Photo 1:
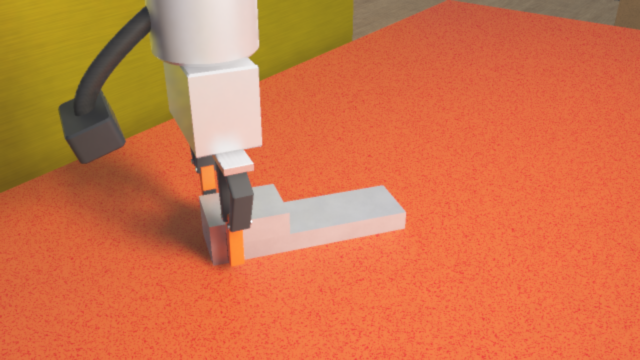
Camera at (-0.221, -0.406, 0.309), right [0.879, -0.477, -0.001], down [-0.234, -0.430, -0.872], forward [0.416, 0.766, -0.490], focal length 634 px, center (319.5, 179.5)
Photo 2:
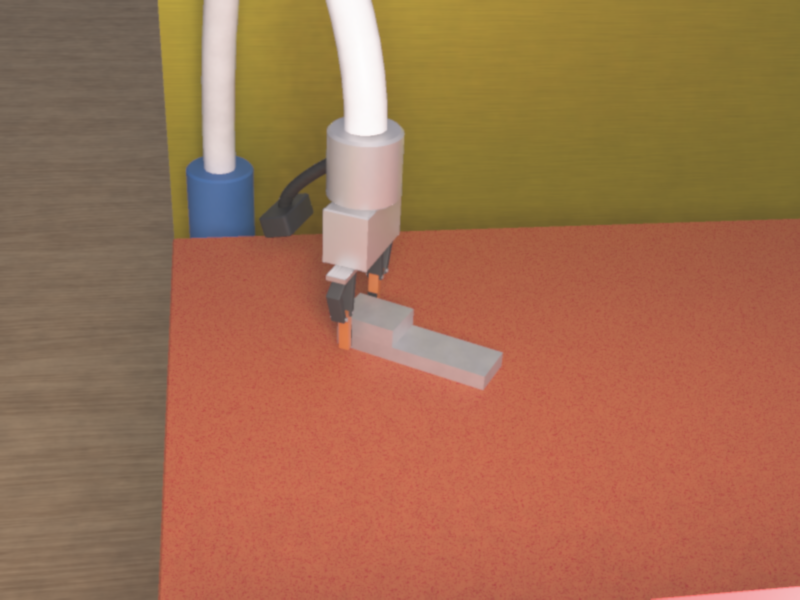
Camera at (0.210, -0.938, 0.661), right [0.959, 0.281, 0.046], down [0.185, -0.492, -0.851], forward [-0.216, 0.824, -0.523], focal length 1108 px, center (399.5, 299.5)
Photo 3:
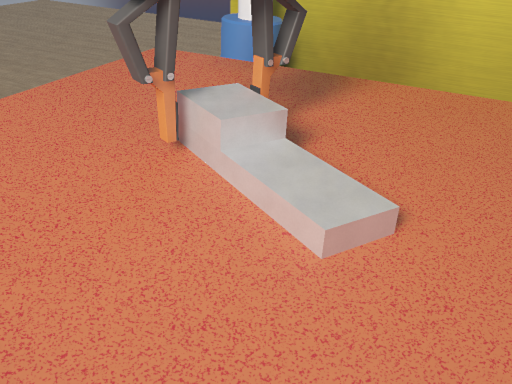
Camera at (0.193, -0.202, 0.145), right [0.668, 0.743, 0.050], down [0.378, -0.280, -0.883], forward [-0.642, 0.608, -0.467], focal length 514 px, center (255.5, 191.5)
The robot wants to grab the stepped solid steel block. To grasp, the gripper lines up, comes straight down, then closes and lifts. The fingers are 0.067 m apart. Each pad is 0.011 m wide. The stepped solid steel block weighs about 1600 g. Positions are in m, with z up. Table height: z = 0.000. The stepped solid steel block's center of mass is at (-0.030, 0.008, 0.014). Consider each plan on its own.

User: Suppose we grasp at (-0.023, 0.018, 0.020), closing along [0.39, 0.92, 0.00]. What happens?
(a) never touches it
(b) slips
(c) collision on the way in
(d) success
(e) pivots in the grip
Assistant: c

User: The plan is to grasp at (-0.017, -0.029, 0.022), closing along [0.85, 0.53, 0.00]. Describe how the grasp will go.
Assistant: The fingers miss it, and close on air.
